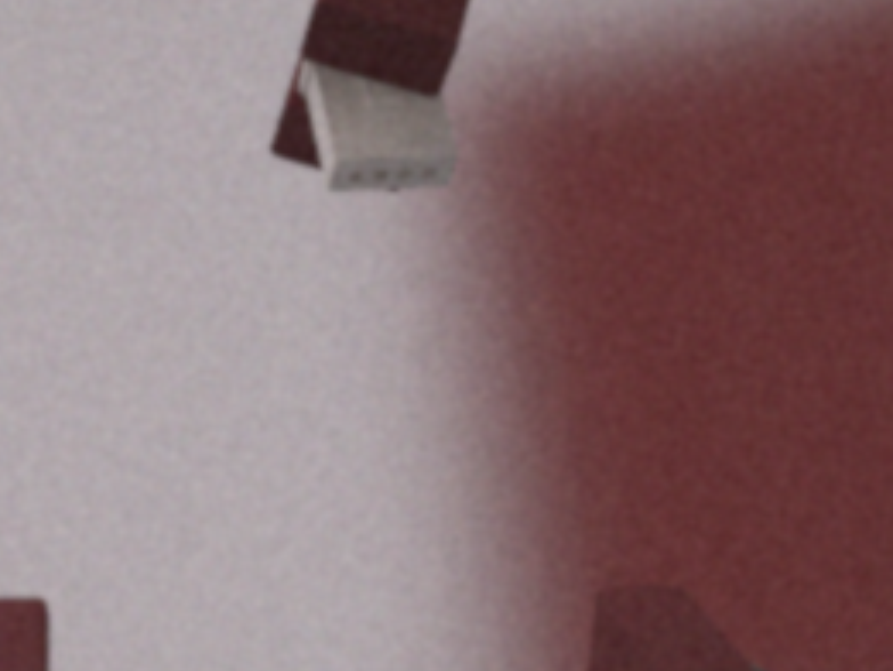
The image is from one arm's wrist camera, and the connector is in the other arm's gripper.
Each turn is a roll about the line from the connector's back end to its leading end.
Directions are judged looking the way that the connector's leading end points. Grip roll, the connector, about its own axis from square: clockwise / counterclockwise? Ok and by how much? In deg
clockwise, 4°
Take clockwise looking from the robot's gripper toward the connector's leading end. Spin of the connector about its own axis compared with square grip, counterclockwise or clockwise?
clockwise
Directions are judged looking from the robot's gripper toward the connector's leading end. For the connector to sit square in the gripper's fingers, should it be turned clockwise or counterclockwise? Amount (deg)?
counterclockwise, 4°
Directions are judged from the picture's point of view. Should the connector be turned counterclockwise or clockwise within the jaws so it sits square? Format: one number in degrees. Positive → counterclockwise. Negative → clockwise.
-4
